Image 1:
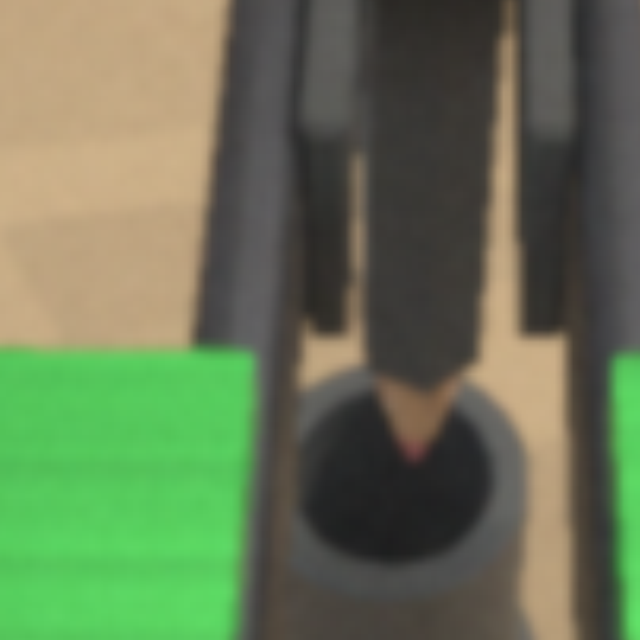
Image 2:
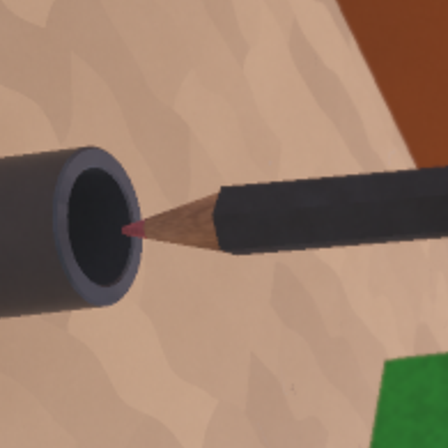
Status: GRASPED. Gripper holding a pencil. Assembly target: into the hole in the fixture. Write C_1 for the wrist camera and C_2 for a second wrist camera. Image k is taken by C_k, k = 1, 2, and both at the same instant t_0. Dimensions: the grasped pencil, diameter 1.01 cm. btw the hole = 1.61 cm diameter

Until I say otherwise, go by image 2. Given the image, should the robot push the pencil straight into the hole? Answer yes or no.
Yes. It's lined up and straight, so slide it straight in.
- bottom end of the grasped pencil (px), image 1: [414, 452]
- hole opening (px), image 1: [392, 471]
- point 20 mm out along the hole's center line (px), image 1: [394, 314]
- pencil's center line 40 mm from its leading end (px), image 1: [429, 121]
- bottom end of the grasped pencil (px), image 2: [123, 230]
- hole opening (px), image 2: [102, 225]
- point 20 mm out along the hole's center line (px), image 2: [243, 208]
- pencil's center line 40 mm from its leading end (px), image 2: [406, 205]
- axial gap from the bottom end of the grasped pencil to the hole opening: 2 mm
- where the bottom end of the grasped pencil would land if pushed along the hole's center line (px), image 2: [109, 232]
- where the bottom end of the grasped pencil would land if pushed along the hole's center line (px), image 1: [414, 467]
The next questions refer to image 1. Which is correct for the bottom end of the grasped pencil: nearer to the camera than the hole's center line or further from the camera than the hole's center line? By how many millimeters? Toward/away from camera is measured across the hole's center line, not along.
0 mm
